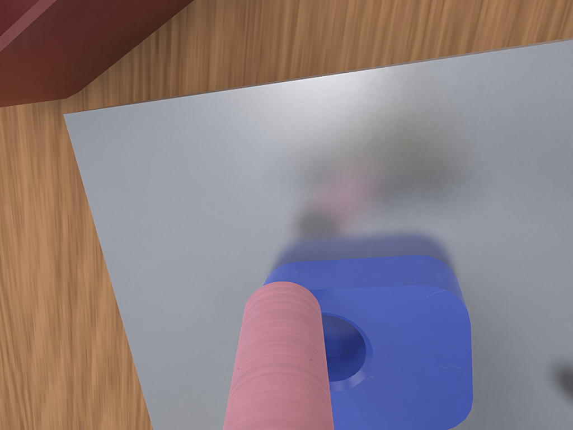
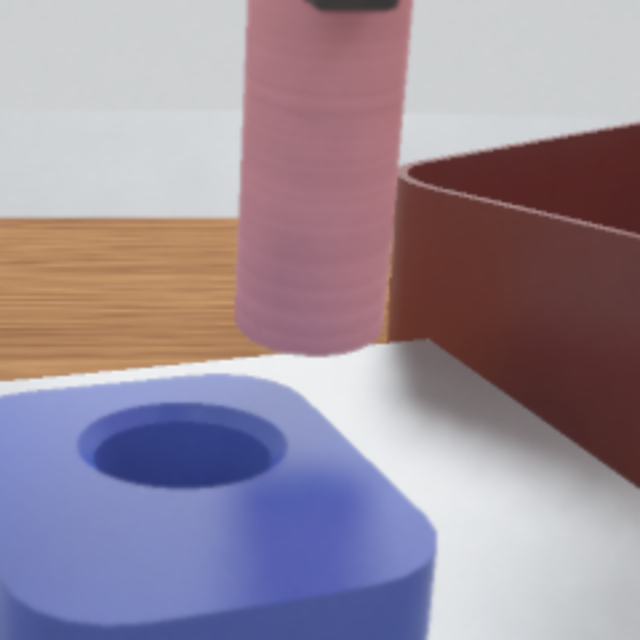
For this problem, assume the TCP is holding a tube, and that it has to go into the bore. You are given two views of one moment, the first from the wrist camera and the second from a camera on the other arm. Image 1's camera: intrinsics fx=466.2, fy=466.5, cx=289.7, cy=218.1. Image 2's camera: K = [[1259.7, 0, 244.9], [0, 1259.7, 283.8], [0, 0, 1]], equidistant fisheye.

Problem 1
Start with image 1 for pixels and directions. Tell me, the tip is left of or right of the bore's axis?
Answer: left

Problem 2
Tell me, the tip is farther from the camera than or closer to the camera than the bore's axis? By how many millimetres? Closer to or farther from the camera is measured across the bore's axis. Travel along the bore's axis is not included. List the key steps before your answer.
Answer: Image 1: tip at [282, 315], bore at [326, 353]
Image 2: tip at [308, 318], bore at [182, 442]
Let g be the gap along the axis, d the offset away from image 1's camera, and s the offset to the right in image 1
s ≈ -14.2 mm
In image 1 it looks -6.6 mm out along the axis: 0.58 g + 0.81 d + 0.07 s = -6.6
In image 2 it looks 16.6 mm out along the axis: 0.91 g + 0.03 d - 0.41 s = 16.6
Solving: g = 12.4 mm, d = -15.8 mm
Answer: 15.8 mm closer
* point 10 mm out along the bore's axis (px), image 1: [322, 375]
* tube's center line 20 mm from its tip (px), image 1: [280, 365]
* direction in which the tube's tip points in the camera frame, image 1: [0.00, -0.34, 0.94]
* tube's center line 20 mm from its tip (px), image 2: [318, 181]
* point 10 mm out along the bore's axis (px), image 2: [182, 369]
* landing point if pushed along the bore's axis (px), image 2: [305, 404]
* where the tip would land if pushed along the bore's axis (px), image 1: [291, 293]

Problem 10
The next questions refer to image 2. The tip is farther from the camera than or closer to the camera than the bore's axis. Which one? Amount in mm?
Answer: 13.8 mm farther

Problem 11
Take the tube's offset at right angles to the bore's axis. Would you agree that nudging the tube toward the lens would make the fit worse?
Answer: No
